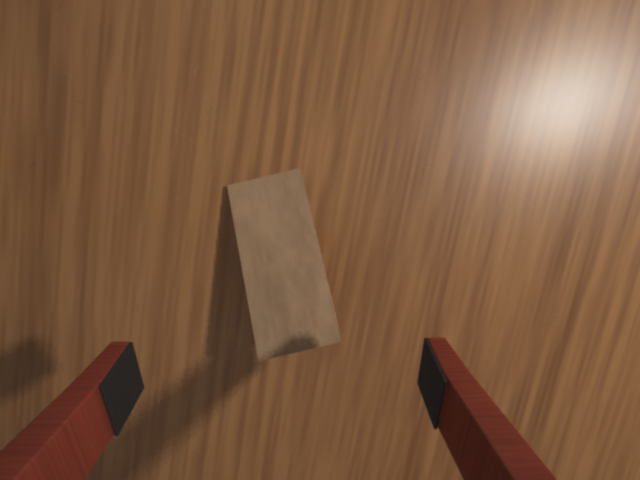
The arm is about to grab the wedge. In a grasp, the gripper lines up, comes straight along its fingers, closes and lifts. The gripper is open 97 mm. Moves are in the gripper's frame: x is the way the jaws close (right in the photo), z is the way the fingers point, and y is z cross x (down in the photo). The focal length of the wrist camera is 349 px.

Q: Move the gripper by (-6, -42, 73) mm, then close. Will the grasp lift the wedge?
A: No
